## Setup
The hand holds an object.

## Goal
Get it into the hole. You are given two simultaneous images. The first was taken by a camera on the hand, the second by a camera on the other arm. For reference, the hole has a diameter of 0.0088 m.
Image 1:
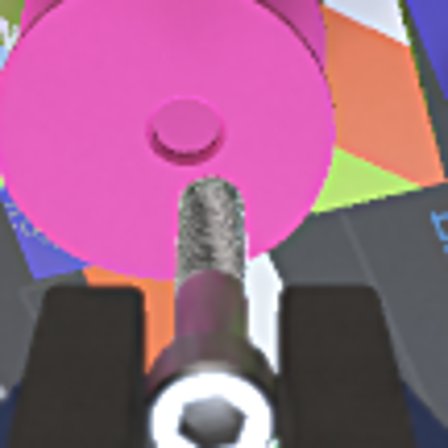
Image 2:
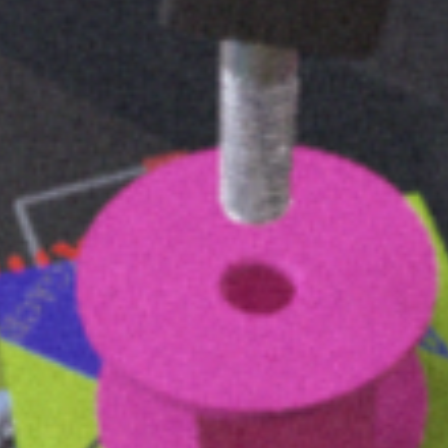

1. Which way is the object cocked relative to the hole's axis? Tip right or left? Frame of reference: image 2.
Left

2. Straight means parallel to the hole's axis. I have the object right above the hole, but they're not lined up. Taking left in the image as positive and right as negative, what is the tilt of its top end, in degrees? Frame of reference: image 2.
-2°

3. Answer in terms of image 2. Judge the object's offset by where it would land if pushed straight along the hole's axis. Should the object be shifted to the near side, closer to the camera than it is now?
No

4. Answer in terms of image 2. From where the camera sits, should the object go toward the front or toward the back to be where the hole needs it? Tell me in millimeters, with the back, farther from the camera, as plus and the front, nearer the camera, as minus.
+3.8 mm

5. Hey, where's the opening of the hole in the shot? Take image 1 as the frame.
(185, 131)

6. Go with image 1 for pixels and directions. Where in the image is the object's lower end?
(211, 204)

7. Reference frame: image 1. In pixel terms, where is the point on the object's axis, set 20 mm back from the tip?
(211, 297)

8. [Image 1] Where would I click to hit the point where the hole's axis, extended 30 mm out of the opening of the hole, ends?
(174, 261)

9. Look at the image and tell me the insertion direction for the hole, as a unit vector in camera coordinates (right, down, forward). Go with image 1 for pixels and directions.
[0.03, -0.41, 0.91]

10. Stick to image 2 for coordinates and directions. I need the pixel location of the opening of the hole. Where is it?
(261, 284)

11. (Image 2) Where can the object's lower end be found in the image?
(256, 202)

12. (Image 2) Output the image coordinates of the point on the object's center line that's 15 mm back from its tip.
(258, 103)

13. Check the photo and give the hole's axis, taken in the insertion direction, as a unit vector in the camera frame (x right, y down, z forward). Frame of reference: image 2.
[0.01, 0.73, 0.68]

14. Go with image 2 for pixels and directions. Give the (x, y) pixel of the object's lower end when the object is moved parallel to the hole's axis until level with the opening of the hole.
(259, 307)

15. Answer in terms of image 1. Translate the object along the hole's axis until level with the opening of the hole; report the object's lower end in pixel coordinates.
(215, 131)

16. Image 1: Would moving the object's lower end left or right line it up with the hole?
Left

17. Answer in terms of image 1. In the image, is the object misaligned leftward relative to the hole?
No
